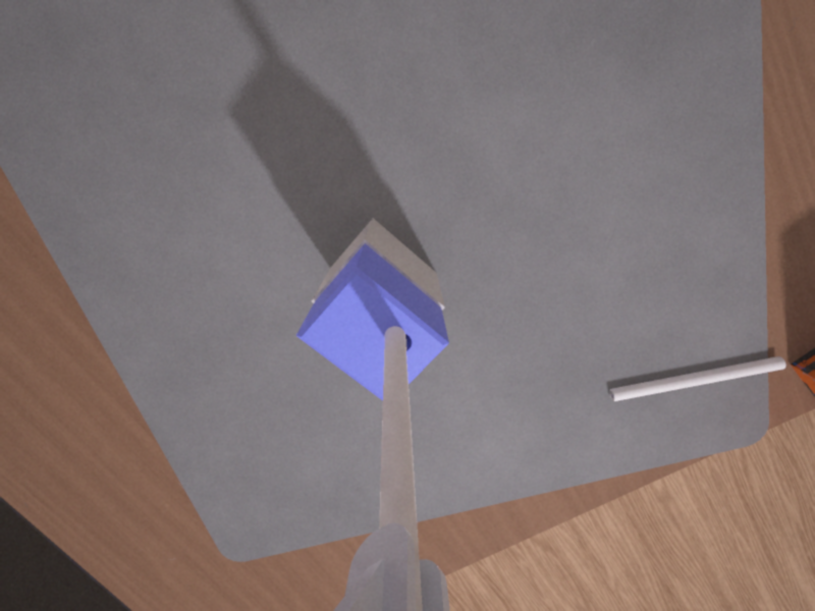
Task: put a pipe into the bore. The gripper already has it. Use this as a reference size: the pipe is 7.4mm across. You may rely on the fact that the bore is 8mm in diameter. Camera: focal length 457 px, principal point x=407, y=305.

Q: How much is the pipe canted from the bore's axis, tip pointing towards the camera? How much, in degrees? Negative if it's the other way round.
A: 3.7
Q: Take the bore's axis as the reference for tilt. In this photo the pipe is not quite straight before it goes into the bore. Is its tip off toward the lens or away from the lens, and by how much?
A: Toward the lens, 3.7°
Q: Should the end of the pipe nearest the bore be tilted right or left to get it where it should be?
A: right
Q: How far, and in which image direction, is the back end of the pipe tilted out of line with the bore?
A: 1.6° to the right
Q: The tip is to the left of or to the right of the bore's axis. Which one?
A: Left
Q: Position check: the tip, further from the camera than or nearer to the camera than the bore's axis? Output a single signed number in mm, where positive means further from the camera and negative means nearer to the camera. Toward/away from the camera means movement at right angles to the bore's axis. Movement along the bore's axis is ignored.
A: -3
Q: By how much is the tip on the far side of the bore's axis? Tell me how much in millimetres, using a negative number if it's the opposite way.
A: -3
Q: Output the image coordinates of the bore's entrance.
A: x=401, y=342
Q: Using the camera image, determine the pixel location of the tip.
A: x=395, y=335
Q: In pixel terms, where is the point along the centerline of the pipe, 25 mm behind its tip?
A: x=395, y=373
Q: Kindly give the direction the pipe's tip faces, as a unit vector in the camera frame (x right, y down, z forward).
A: [-0.03, -0.40, 0.92]
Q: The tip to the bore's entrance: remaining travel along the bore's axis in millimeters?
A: 0 mm
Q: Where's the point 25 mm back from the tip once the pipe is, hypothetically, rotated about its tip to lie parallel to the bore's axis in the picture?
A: x=393, y=368
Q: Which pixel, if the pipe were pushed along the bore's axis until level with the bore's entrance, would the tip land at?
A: x=395, y=335
